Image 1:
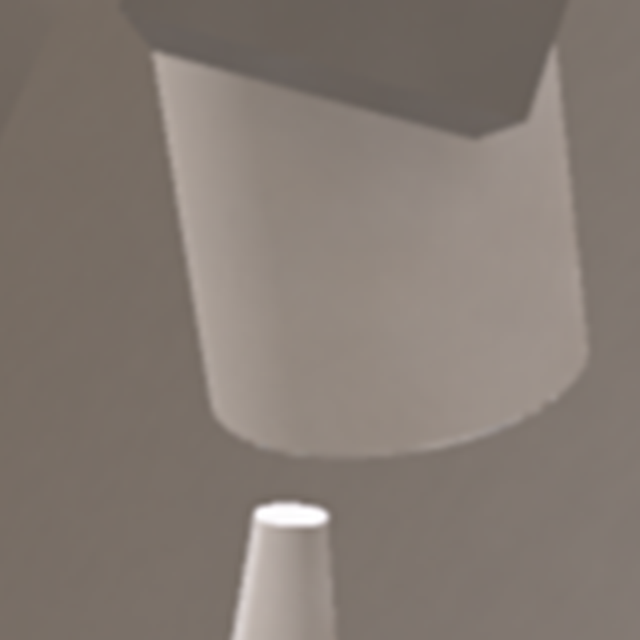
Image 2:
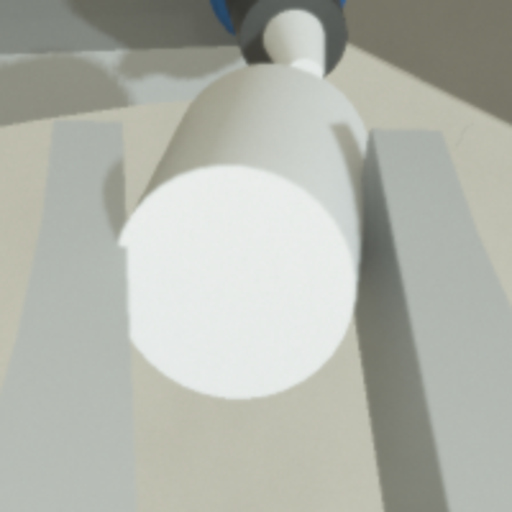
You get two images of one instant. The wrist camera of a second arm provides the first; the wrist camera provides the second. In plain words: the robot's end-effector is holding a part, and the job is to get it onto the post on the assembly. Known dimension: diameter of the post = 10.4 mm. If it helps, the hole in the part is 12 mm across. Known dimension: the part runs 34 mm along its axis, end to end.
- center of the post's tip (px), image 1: (291, 515)
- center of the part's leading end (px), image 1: (398, 380)
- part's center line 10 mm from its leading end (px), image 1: (368, 156)
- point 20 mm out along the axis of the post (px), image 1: (315, 54)
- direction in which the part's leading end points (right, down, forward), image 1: [0.19, 0.86, 0.48]
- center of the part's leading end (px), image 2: (271, 158)
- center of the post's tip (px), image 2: (304, 76)
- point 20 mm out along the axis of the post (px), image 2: (333, 180)
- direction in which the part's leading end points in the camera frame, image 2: [0.20, -0.17, 0.96]
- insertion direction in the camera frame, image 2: [0.03, -0.36, 0.93]
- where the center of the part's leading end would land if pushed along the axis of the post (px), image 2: (264, 123)
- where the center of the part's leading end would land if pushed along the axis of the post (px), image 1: (389, 539)
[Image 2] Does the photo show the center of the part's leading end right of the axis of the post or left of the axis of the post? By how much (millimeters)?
left, 4.2 mm
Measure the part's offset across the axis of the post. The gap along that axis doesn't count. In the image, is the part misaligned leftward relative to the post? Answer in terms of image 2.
Yes
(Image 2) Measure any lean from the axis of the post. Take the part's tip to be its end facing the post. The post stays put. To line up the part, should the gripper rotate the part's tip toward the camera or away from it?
Rotate the tip 13.0° toward the camera.
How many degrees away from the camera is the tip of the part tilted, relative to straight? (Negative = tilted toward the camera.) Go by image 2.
13.0°
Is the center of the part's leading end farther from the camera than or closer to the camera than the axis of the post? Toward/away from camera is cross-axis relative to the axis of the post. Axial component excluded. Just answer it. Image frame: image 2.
farther
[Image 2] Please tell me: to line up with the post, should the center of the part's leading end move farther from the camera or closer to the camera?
closer
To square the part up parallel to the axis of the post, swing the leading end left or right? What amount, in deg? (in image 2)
left, 6.9°
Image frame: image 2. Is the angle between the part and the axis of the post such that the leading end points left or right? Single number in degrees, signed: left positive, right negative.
-6.9
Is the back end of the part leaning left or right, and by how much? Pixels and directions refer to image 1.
Left, 10.6°
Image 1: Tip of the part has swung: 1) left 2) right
2
